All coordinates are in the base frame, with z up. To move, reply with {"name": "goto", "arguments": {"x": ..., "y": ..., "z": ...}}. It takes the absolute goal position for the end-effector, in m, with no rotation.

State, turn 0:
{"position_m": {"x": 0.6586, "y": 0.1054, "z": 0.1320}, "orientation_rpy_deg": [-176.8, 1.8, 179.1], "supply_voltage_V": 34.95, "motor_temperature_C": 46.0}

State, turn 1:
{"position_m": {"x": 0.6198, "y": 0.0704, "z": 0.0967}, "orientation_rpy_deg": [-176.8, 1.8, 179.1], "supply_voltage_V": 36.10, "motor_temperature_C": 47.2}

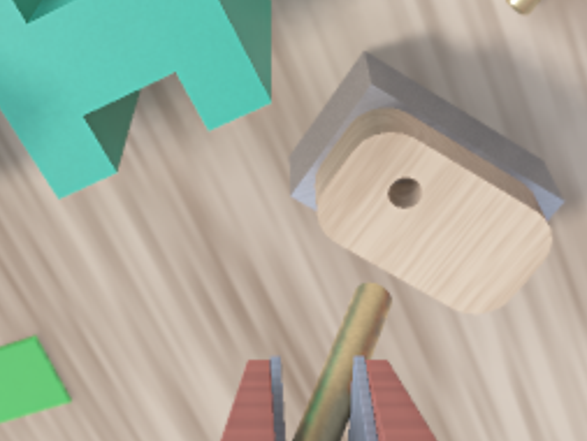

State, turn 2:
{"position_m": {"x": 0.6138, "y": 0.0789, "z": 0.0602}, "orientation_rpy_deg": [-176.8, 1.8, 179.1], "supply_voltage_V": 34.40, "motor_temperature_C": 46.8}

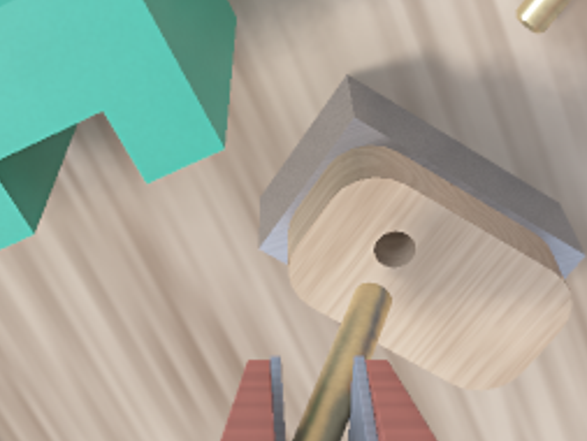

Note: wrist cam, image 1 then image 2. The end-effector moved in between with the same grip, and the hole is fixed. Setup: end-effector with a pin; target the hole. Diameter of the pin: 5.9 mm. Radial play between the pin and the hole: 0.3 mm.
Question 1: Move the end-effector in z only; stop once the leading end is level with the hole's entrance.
{"name": "goto", "arguments": {"x": 0.6138, "y": 0.0789, "z": 0.0531}}
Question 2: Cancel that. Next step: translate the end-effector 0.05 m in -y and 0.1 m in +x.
{"name": "goto", "arguments": {"x": 0.7138, "y": 0.0289, "z": 0.0602}}
